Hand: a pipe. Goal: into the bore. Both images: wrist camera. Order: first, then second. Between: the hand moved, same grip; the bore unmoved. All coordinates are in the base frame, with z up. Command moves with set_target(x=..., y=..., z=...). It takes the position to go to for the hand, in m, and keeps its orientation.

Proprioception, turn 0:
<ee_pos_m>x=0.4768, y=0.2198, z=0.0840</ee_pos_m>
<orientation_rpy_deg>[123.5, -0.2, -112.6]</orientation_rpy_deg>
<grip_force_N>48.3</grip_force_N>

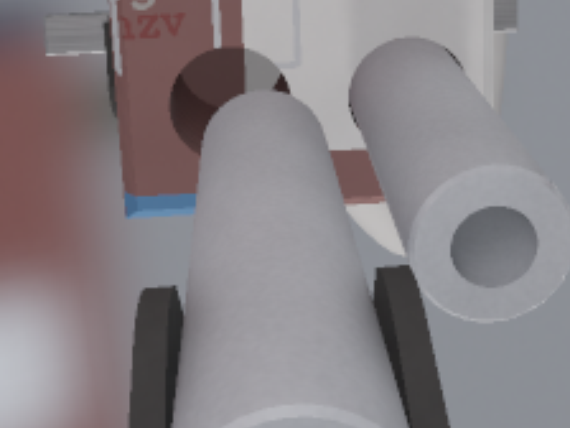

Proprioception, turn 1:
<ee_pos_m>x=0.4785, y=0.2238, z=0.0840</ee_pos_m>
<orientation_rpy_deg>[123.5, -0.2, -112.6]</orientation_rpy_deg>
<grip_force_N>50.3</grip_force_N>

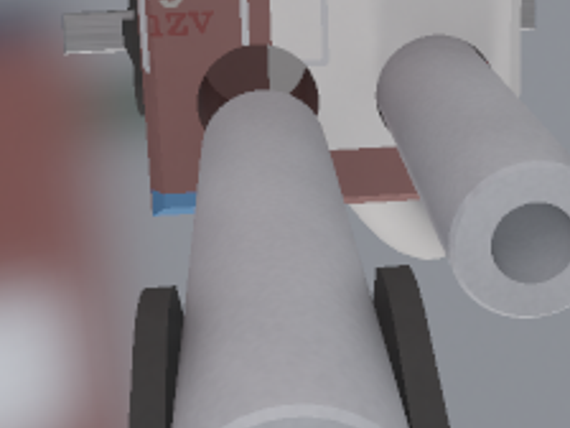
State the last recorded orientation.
[123.5, -0.2, -112.6]

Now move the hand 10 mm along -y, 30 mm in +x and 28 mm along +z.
set_target(x=0.5085, y=0.2138, z=0.1120)
